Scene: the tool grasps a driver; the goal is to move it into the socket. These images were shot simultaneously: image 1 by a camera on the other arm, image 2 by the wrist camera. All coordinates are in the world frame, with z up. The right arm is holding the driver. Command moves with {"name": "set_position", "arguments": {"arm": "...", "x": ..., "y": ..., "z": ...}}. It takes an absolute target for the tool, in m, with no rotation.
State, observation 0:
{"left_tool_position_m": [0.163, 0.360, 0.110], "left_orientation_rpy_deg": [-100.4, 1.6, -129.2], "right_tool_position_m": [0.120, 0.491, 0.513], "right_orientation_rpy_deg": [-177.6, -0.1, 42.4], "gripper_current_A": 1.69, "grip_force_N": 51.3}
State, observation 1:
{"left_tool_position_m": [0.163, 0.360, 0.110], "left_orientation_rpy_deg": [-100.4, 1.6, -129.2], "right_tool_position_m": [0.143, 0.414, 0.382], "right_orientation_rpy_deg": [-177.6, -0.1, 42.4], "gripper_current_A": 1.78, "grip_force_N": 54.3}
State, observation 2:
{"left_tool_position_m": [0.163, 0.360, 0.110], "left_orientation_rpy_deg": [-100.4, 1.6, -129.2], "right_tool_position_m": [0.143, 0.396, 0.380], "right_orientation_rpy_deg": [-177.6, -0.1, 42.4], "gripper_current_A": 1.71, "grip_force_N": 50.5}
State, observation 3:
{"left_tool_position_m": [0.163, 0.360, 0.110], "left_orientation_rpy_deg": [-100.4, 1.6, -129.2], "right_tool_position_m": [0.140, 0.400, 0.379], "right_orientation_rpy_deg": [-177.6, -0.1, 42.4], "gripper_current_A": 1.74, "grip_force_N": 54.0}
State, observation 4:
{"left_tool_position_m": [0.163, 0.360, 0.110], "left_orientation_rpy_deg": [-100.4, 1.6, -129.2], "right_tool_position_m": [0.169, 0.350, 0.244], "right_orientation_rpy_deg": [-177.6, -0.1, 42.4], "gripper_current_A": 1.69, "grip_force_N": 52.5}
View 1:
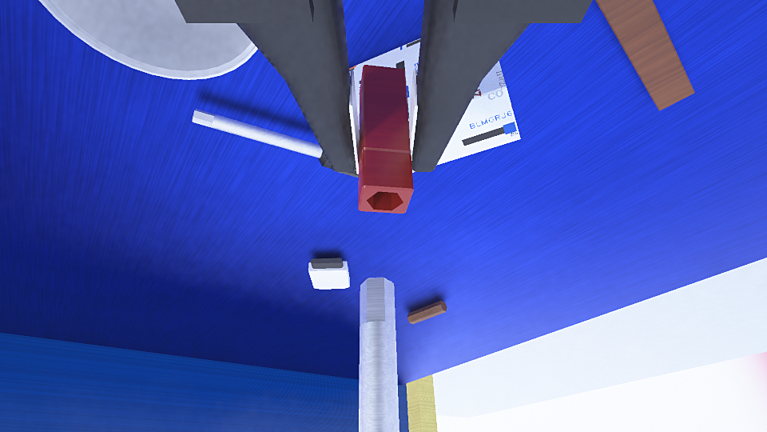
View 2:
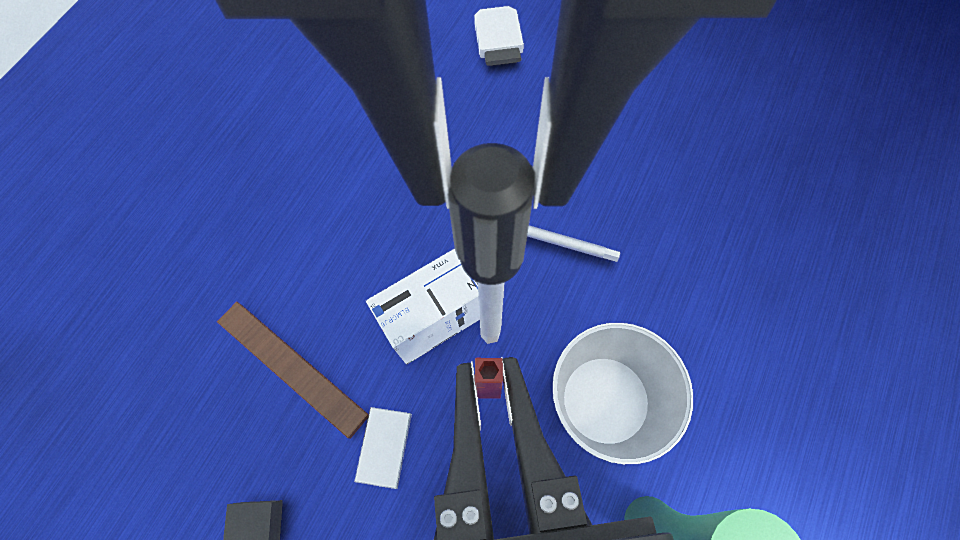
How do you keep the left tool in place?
{"name": "set_position", "arguments": {"arm": "left", "x": 0.163, "y": 0.360, "z": 0.110}}

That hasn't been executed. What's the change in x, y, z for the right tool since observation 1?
[0.026, -0.064, -0.138]

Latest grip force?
52.5 N

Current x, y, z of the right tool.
[0.169, 0.350, 0.244]
